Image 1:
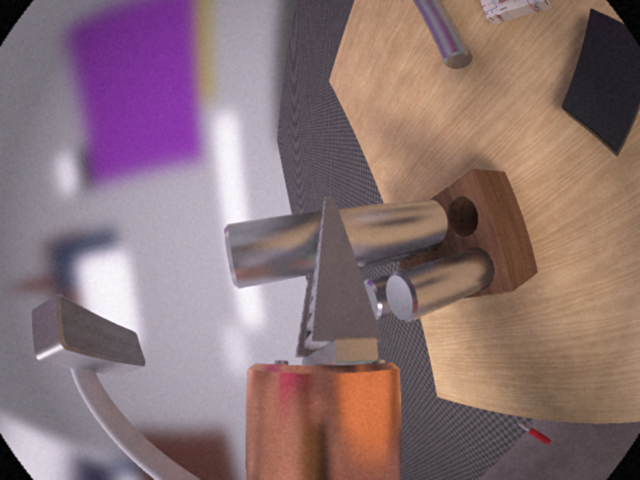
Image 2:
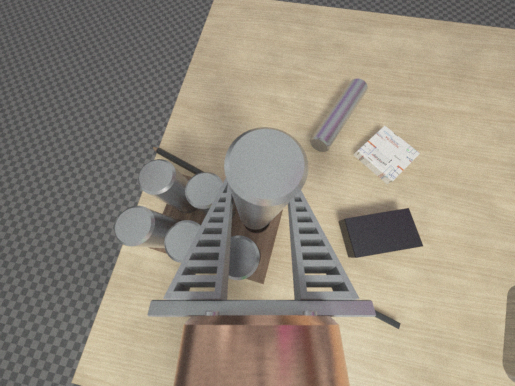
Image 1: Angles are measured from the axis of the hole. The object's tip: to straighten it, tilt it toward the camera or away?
Toward, by 4°.
